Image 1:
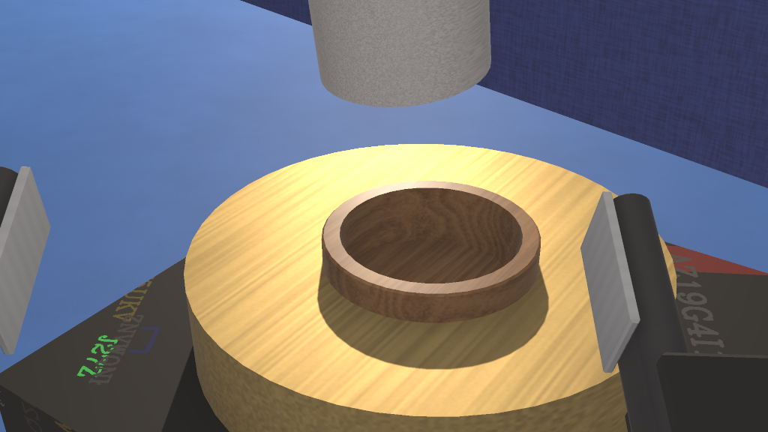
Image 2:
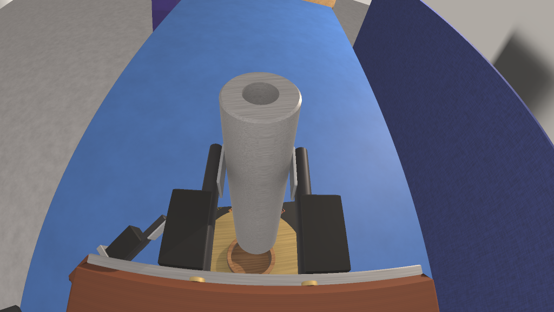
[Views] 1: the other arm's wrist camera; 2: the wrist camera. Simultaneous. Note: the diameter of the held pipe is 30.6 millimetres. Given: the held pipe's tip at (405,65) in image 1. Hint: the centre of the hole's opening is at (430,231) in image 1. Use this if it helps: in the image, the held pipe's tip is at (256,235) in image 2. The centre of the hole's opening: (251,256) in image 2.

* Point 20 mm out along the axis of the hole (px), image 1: (433,136)
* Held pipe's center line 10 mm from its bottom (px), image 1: (400,12)
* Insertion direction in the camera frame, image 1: [0.00, 0.86, 0.51]
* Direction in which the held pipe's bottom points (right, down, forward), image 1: [0.10, 0.81, 0.57]
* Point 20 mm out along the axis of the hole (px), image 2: (254,249)
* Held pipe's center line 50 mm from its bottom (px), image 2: (257,203)
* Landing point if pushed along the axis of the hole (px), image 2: (251,248)
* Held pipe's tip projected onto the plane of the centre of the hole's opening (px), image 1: (403,218)
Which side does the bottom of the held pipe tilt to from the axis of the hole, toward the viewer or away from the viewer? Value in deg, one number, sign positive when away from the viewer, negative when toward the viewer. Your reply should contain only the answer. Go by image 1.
5
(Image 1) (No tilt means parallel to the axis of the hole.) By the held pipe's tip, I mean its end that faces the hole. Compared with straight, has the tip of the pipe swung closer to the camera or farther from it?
farther
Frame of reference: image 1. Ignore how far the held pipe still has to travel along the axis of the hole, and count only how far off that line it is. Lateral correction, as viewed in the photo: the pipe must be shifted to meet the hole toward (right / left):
Right
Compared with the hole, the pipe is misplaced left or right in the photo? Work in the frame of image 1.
Left
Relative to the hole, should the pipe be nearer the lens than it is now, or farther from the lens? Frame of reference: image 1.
Nearer
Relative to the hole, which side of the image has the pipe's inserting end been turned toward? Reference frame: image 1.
Right
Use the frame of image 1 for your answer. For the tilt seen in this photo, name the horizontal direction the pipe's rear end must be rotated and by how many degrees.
Right, 5°
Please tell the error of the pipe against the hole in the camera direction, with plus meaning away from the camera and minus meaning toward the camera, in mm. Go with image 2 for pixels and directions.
+6.8 mm
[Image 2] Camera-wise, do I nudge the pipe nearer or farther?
nearer
